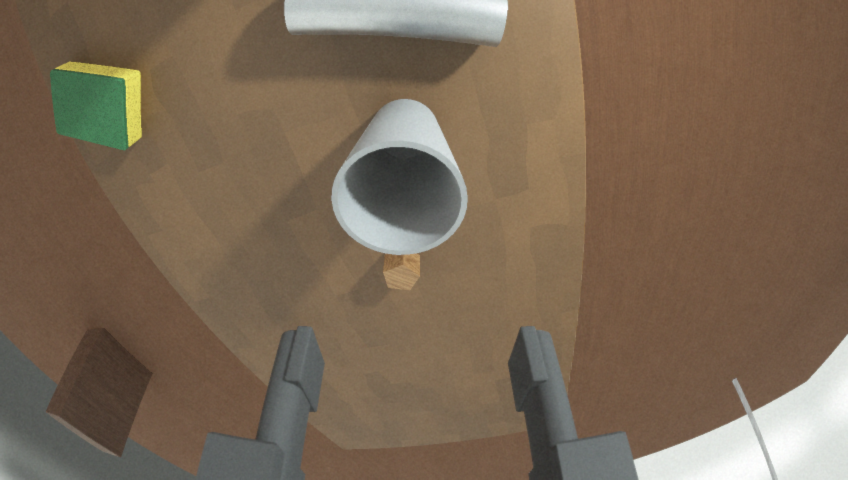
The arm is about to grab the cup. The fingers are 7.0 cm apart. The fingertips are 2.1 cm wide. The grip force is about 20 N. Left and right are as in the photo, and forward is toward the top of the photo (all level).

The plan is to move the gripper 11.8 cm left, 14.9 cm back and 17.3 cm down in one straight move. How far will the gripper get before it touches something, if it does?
All the way

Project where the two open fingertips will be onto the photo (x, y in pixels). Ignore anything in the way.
(268, 284) and (334, 286)

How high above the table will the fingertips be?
3.7 cm
